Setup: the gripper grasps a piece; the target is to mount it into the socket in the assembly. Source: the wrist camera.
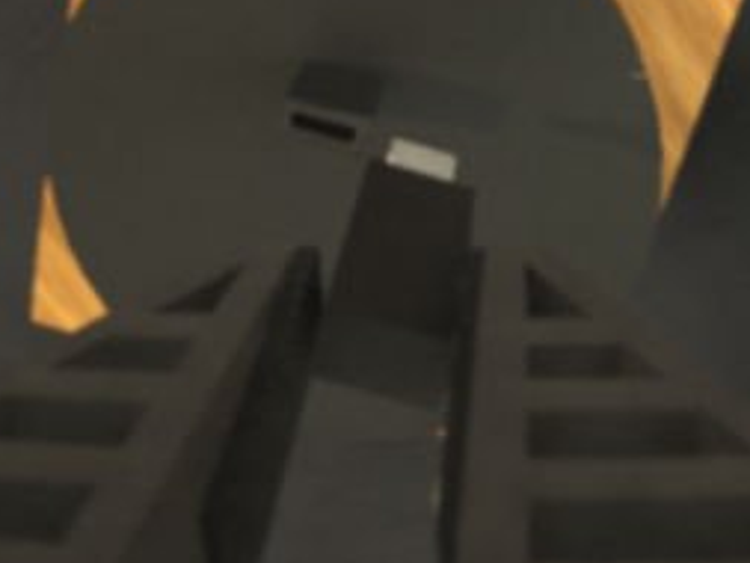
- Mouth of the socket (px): [323, 127]
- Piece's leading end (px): [423, 153]
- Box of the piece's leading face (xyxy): [390, 137, 455, 168]
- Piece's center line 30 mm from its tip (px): [394, 296]
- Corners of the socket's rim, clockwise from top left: [293, 112], [356, 129], [352, 143], [290, 126]
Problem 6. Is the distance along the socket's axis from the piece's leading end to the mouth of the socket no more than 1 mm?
Yes
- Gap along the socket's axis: 0.5 mm
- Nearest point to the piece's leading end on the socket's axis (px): [322, 129]
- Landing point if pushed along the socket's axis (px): [423, 151]
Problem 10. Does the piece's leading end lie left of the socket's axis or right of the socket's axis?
Right
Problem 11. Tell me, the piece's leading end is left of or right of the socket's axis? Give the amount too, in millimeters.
Right, 10.7 mm
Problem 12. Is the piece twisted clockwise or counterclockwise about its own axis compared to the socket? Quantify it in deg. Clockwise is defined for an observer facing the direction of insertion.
Clockwise, 2 degrees
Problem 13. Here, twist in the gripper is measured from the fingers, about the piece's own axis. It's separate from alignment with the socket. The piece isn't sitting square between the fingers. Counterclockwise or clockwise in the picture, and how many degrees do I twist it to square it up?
Counterclockwise, 19°
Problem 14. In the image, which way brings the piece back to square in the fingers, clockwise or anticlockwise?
anticlockwise
